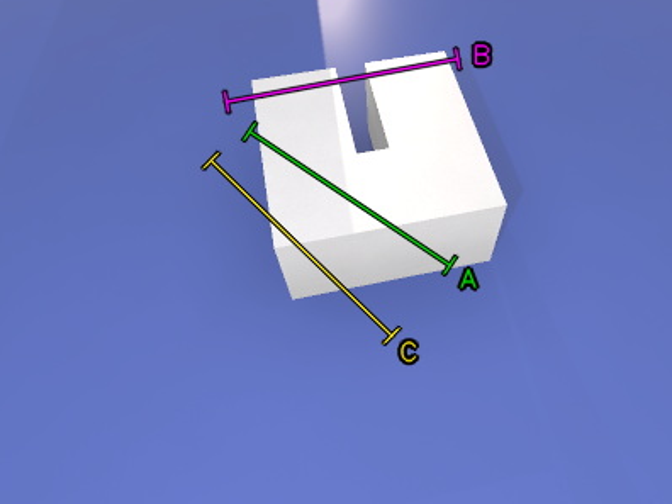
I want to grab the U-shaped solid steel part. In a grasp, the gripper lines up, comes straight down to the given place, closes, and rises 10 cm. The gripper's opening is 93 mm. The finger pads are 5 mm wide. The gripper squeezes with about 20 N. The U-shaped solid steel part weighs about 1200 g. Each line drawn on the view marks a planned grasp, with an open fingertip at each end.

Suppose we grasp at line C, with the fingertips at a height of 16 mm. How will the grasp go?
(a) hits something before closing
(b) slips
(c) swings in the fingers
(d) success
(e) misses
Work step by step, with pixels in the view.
Open fingertips: (211, 160) and (391, 335)
Way in: clear.
The fingers overlap it by 17 mm from their tips.
They meet a corner or a slope.
That's too steep for friction to hold.
Answer: b
